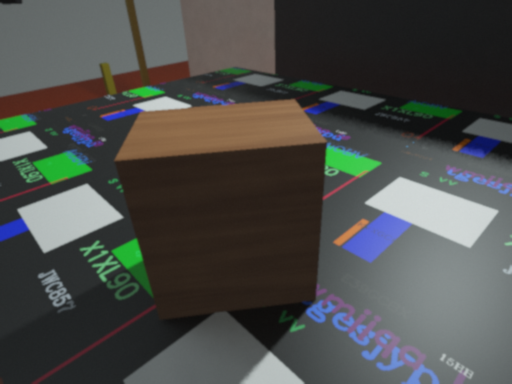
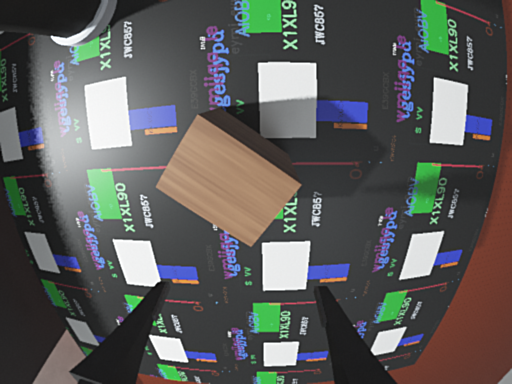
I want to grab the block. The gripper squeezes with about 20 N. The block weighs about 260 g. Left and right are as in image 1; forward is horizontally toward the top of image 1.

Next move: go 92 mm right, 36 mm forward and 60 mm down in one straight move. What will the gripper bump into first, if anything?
The block
